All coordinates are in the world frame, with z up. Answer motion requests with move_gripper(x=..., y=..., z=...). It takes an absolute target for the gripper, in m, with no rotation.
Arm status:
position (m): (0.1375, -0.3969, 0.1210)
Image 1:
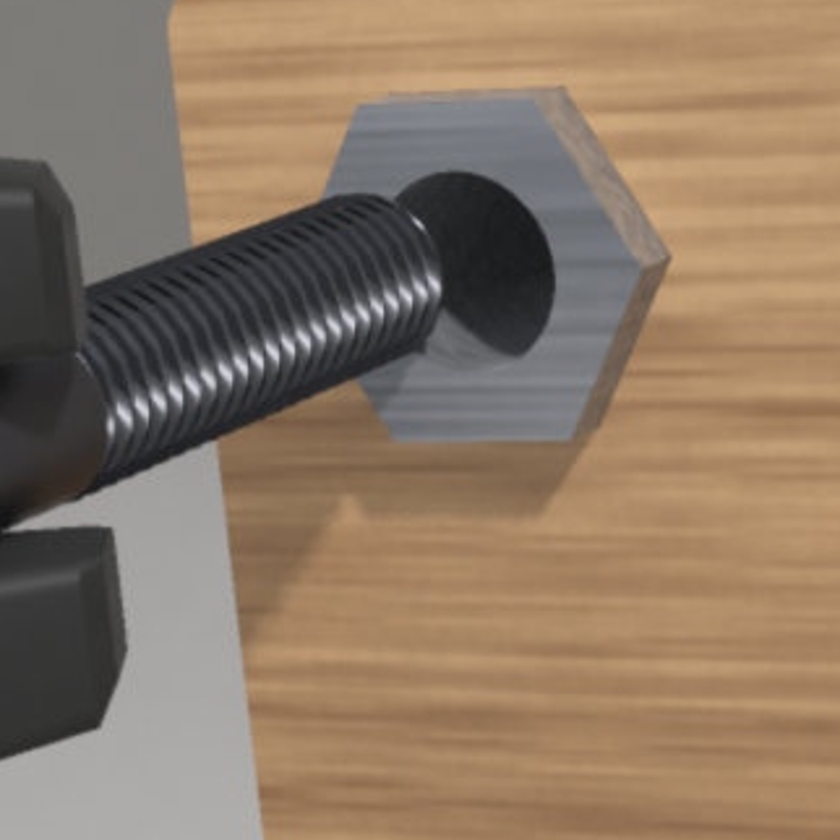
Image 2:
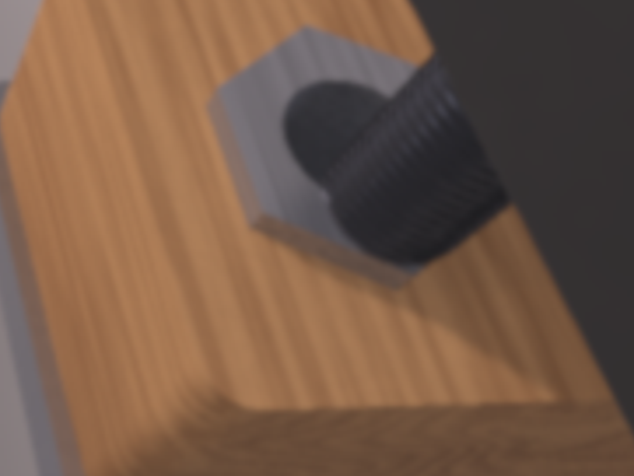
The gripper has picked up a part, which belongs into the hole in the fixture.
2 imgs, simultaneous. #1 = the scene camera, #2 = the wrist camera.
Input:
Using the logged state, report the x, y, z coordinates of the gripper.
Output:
(0.1375, -0.3969, 0.1210)

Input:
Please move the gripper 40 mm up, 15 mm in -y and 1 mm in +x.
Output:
move_gripper(x=0.1385, y=-0.4119, z=0.1610)
